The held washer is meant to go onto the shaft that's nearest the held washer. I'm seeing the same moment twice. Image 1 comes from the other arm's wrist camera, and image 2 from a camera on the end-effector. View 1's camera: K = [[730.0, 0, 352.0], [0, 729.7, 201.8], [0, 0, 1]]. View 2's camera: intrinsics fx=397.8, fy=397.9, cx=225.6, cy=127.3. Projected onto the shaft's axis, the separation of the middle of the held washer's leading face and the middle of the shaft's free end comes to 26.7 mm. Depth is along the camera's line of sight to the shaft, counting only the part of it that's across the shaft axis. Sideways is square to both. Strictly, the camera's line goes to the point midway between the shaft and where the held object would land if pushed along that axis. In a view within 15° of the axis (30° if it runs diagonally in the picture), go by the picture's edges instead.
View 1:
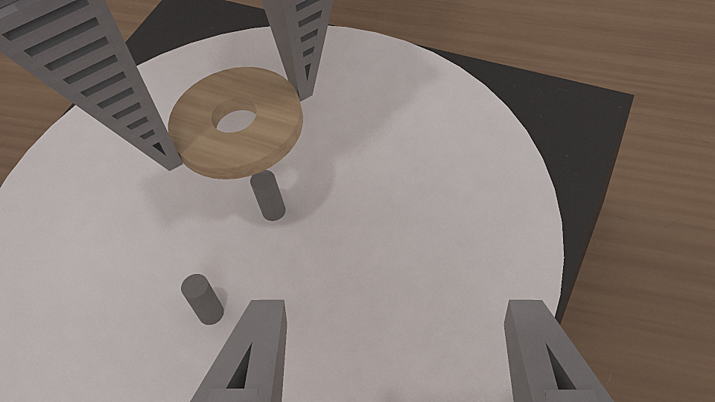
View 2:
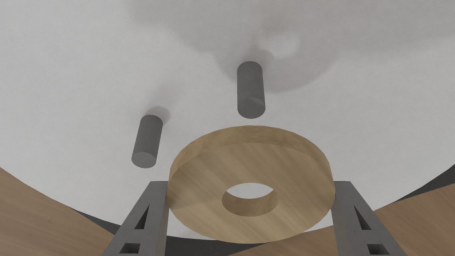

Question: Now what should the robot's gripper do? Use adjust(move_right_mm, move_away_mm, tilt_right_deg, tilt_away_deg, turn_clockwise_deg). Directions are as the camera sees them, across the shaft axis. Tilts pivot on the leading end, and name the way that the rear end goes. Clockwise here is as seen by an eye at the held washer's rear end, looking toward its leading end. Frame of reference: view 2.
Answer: adjust(1.3, 0.1, 0, 0, 0)
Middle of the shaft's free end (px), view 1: (262, 179)
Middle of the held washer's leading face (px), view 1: (238, 127)
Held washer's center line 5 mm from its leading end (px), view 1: (234, 115)
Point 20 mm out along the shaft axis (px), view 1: (247, 139)
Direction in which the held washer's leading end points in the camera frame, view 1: [0.12, 0.57, 0.81]
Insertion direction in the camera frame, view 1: [0.12, 0.57, 0.81]
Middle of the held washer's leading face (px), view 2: (249, 182)
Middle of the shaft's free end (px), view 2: (251, 108)
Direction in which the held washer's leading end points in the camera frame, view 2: [0.01, -0.70, 0.72]
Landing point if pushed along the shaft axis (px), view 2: (246, 108)
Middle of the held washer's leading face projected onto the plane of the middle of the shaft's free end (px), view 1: (258, 181)
